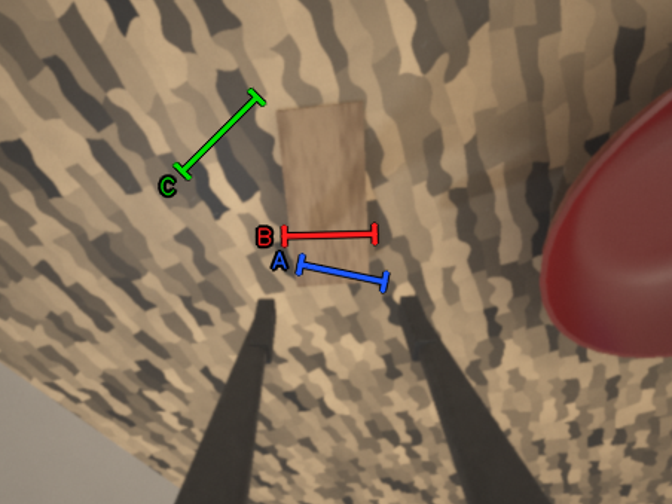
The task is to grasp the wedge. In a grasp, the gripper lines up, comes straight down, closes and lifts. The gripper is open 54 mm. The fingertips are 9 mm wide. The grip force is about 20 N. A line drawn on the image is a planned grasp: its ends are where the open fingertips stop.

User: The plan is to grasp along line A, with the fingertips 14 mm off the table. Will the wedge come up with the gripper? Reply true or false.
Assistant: false
